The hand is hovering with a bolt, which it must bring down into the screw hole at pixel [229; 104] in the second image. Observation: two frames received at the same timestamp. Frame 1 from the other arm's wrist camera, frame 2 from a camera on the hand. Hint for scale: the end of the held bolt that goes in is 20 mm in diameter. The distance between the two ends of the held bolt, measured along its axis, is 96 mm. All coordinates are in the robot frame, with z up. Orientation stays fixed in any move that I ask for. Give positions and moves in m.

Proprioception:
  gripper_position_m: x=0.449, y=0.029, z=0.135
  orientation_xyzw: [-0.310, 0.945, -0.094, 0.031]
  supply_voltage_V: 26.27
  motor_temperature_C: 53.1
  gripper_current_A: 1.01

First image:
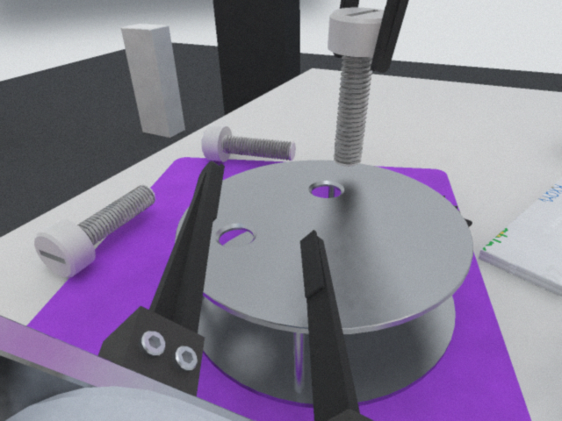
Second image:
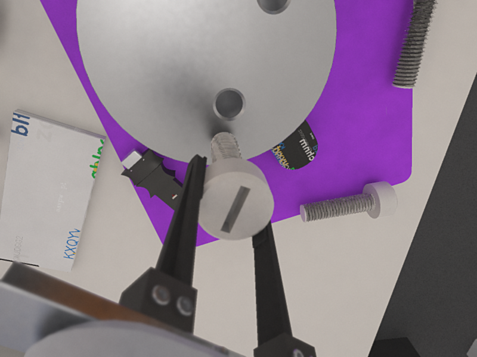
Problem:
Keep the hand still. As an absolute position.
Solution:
x=0.449, y=0.029, z=0.135
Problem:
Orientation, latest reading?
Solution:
[-0.310, 0.945, -0.094, 0.031]
